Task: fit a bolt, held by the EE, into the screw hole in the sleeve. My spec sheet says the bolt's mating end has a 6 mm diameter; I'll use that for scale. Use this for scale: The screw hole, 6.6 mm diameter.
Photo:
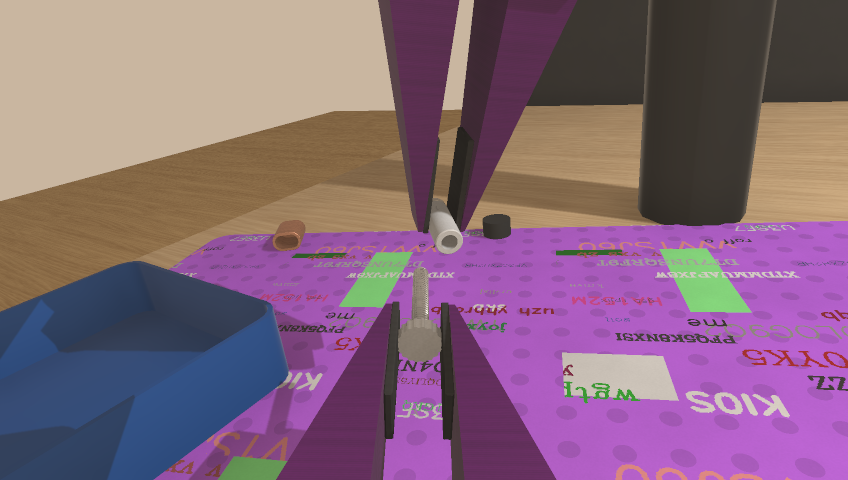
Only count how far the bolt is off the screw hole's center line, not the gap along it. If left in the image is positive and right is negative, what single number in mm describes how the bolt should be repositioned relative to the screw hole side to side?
-14.8 mm
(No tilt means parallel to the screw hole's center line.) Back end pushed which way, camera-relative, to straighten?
Away from the camera.
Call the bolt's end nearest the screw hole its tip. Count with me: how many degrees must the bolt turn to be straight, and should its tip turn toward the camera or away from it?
4 degrees, toward the camera.
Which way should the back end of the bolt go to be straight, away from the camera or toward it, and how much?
Away from the camera, 4 degrees.
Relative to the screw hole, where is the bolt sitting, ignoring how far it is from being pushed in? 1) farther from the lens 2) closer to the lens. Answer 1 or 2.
1
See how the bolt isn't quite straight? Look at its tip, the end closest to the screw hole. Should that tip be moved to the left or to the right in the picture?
Left
